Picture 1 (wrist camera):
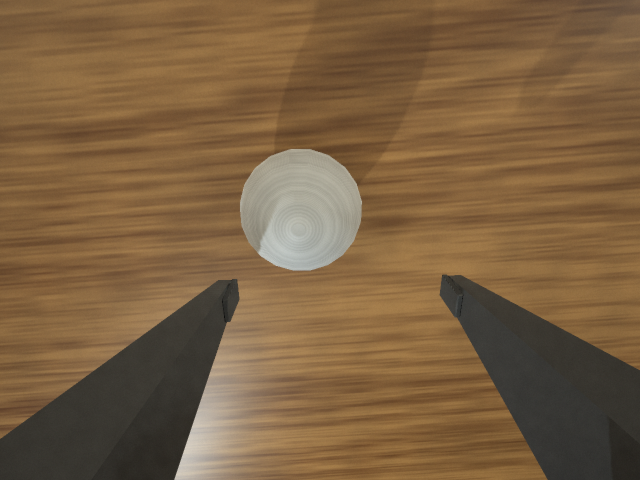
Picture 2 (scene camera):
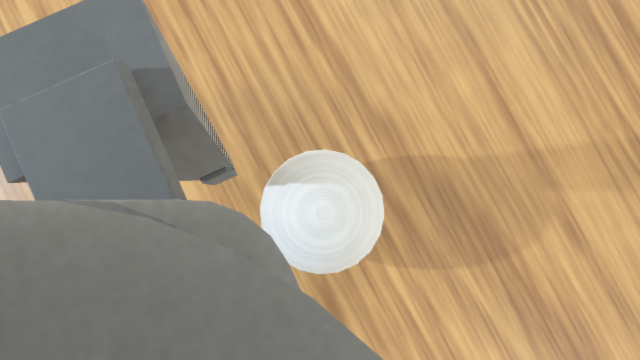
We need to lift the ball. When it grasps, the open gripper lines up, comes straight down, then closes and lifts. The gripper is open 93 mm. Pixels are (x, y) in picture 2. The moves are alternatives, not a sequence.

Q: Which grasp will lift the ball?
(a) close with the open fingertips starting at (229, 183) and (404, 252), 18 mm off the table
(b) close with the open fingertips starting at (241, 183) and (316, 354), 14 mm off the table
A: (a)

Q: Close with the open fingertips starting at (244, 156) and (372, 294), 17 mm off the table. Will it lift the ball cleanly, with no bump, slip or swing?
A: Yes

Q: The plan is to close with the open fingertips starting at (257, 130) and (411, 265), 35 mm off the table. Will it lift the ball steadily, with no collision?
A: Yes.
